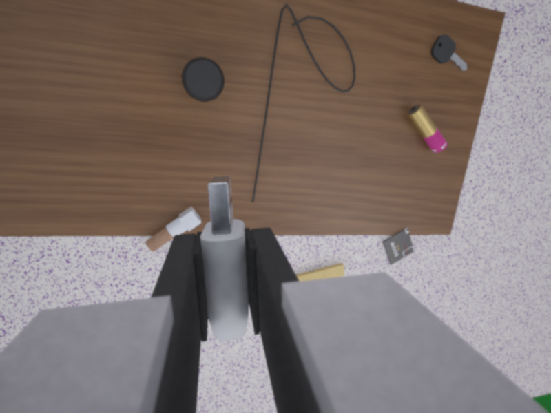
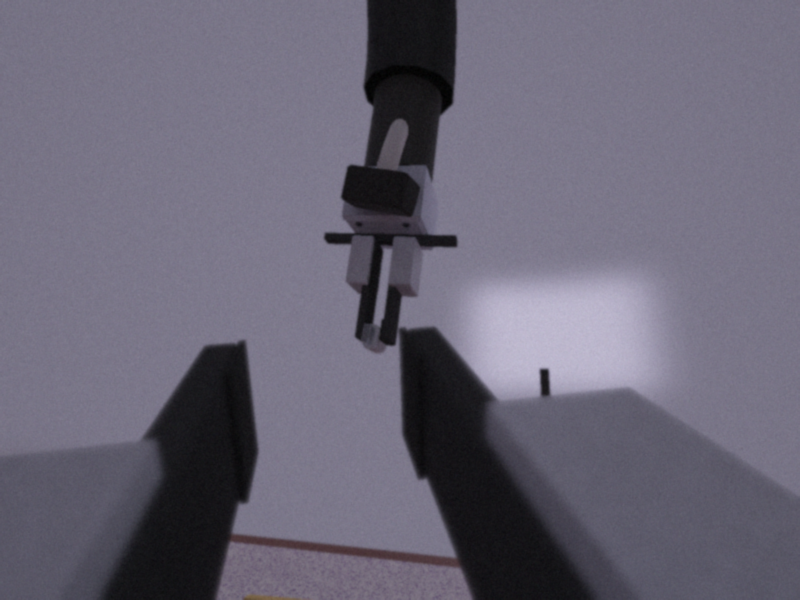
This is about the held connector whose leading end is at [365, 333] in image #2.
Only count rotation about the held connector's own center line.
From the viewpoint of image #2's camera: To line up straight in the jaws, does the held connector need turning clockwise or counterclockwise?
counterclockwise
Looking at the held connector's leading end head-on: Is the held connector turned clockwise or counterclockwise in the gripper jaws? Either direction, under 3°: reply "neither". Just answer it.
clockwise
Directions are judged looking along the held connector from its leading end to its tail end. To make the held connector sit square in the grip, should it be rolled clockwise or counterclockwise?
counterclockwise
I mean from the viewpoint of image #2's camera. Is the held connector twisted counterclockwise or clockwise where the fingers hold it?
clockwise
